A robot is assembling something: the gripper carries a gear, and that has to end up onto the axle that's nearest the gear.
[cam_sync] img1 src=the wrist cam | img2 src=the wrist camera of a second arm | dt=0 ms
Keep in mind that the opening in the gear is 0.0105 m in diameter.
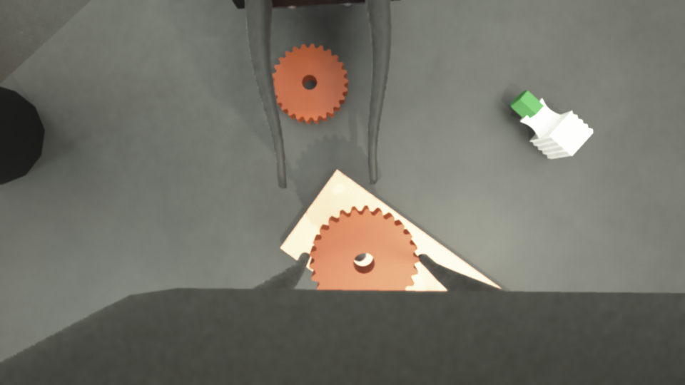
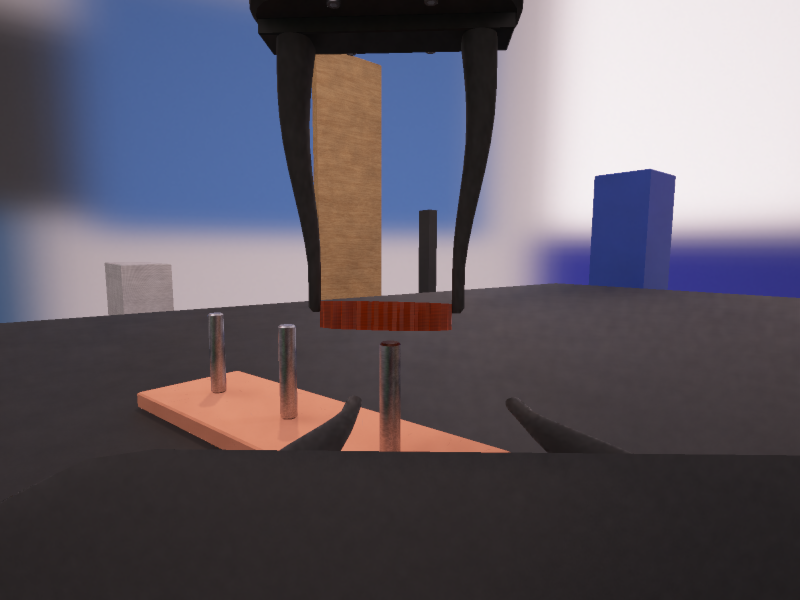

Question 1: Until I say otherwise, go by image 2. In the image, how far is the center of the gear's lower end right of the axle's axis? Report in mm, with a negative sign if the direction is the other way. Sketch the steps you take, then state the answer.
Leading end at (386, 328), axle at (390, 342)
Gap along the axis ≈ 5.9 mm
Pushed straight on, it lands at (386, 342)
Its miss has a component of 4.0 px left
Scale that way ≈ 2.42 px/mm
Offset = 4.0 / 2.42 = 1.7 mm
Answer: -1.7

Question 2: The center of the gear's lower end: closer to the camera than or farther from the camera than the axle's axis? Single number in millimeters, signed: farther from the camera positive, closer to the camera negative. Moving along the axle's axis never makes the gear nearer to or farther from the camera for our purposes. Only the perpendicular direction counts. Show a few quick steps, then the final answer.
Image 2: leading end at (386, 328), axle at (390, 342)
Image 1: leading end at (362, 256), axle at (359, 254)
Let g be the gap along the axis, d the offset away from image 2's camera, and s the offset to the right in image 2
s ≈ -1.7 mm
In image 2 it looks 5.7 mm out along the axis: 0.98 g + 0.2 d = 5.7
In image 1 it looks 1.5 mm out along the axis: 0.21 g + 0.96 d - 0.18 s = 1.5
Solving: g = 5.8 mm, d = 0.0 mm
Answer: 0.0

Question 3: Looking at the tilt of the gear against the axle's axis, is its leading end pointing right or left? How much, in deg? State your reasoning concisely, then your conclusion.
Leading end at (386, 328)
10 mm back along its center line: (386, 303)
If it were straight, that would be at (386, 304)
The difference has a component of 0.5 px right
At about 2.44 px/mm, that's 0.5 / 2.44 = 0.2 mm
Its tail end leans asin(0.2 / 10) = 1° that way, so its leading end points left
Answer: Left, 1 deg

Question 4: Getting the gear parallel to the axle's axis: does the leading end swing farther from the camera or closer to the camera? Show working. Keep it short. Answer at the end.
If it were straight, the gear would be seen about 80° from end-on
It's seen about 88° from end-on
Its tail end leans 88 - 80 = 8° farther from the camera, so its leading end points closer to the camera
Answer: Farther
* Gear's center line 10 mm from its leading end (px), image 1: (364, 263)
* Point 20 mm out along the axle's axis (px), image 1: (361, 262)
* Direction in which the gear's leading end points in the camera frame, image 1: [0.01, -0.14, 0.99]
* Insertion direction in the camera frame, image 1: [0.00, 0.00, 1.00]
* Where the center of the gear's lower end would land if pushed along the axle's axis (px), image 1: (362, 253)
